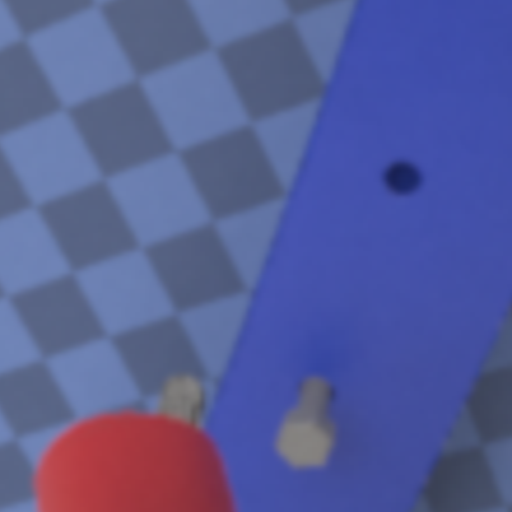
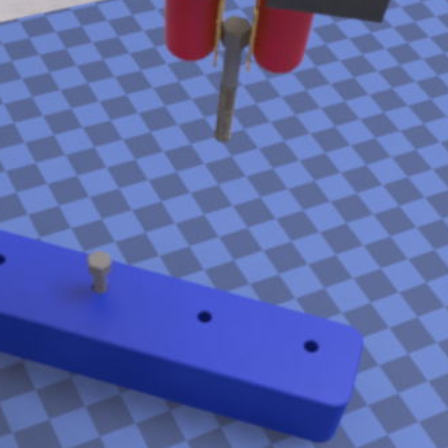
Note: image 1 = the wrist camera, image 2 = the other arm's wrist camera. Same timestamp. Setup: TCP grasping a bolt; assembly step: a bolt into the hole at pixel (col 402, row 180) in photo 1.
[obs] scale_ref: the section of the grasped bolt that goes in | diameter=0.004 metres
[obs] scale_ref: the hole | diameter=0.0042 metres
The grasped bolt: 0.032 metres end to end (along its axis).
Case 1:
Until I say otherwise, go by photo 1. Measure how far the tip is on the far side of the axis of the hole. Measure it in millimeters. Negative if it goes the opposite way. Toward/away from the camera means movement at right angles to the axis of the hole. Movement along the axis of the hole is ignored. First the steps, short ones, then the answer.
Photo 1: tip at (184, 393), hole at (402, 180)
Photo 2: tip at (222, 137), hole at (204, 316)
Let g be the gap along the axis, d the offset away from photo 1's camera, and s the offset to the right in photo 1
s ≈ -15.8 mm
In photo 1 it looks 21.5 mm out along the axis: 0.4 g + 0.91 d + 0.1 s = 21.5
In photo 2 it looks 44.1 mm out along the axis: 0.62 g + 0.05 d - 0.79 s = 44.1
Solving: g = 50.8 mm, d = 3.1 mm
=> +3.1
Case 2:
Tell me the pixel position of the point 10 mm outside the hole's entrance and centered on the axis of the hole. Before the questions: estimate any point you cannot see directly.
(397, 216)
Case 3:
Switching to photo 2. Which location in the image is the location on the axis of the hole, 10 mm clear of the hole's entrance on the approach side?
(207, 294)
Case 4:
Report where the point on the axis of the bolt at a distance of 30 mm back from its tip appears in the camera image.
(235, 32)
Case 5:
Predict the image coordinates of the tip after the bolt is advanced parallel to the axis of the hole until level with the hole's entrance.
(204, 273)
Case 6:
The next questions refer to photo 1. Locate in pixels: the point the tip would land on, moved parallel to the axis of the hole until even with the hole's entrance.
(265, 165)
